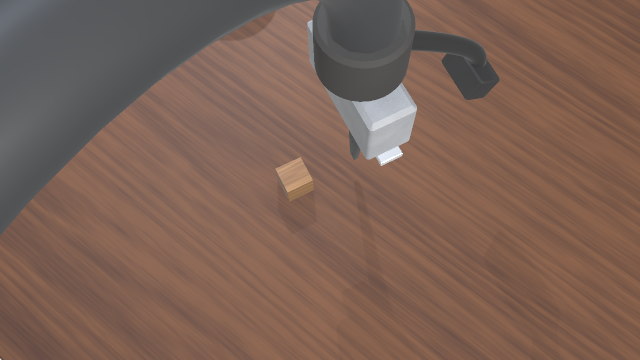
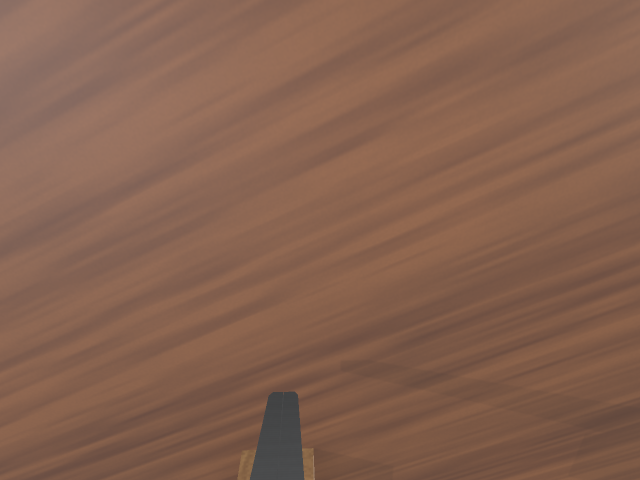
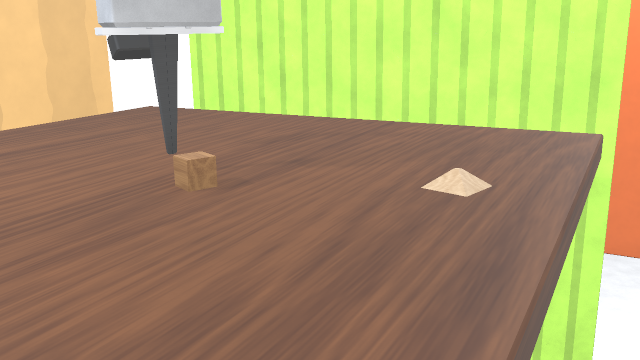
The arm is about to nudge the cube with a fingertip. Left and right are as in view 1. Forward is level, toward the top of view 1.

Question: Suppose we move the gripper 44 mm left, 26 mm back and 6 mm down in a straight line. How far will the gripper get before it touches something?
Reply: About 44 mm
